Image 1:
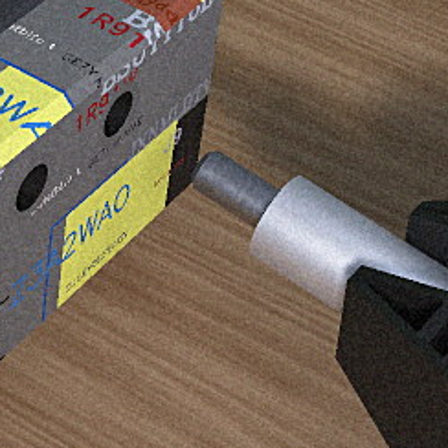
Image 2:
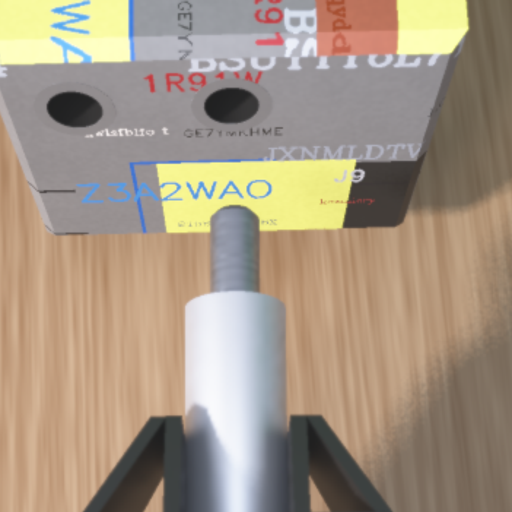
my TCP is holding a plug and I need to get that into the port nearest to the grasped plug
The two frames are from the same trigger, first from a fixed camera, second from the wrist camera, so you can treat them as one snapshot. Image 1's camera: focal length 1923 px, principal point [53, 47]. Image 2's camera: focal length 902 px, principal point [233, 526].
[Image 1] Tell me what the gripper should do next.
Swing the plug's tail end 5.1° up in the image and 3.7° closer to the camera, pivoting on its tip. Move the plug 0.9 mm up in the image and 0.9 mm closer to the camera. Then push it straight in.
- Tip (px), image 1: [201, 166]
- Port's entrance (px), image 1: [118, 114]
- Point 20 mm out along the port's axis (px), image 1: [256, 186]
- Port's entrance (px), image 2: [231, 106]
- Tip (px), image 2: [234, 212]
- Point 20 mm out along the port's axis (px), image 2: [235, 270]
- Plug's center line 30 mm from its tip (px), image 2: [236, 481]
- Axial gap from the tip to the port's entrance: 12.3 mm
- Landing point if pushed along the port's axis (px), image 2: [231, 113]
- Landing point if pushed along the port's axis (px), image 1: [117, 122]
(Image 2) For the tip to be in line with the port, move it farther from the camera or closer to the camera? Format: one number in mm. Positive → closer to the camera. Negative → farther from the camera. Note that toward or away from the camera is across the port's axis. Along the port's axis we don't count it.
1.3
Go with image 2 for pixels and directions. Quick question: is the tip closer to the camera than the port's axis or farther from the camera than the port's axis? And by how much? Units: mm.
Farther, 1.3 mm
